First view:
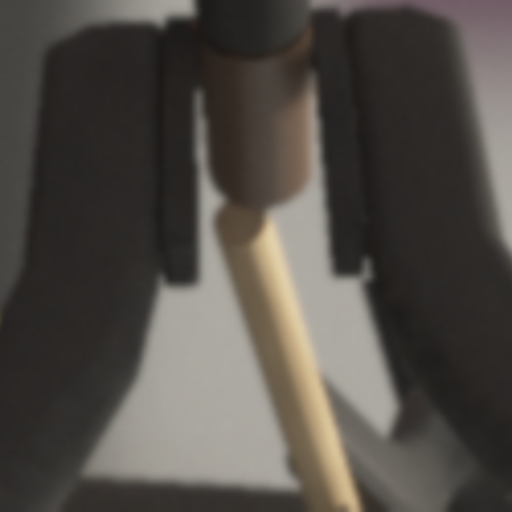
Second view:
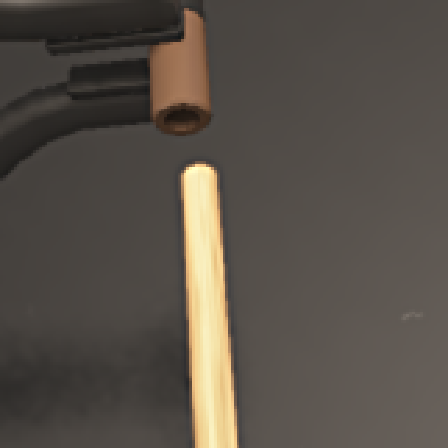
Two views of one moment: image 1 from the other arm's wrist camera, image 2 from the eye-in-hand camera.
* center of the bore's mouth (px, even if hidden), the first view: [260, 165]
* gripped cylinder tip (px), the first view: [240, 219]
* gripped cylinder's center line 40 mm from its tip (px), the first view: [328, 497]
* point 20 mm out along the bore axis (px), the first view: [268, 336]
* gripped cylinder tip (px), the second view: [199, 177]
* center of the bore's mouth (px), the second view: [182, 120]
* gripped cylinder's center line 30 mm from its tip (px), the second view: [212, 396]
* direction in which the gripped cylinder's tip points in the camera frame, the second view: [-0.08, -0.70, 0.71]
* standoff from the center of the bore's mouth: 7.7 mm
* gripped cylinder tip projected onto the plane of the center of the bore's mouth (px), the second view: [195, 125]
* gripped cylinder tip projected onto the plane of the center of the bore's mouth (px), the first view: [236, 150]

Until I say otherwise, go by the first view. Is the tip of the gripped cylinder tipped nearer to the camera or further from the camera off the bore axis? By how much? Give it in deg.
nearer, 1 degree

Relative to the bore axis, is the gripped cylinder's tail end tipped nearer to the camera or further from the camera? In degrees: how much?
further, 1 degree

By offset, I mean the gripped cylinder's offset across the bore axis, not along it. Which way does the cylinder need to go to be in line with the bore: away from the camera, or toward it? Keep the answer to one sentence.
It needs to go toward the camera.

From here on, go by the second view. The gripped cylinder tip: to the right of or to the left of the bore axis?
right

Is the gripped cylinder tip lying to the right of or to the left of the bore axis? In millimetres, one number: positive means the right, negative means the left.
1.6
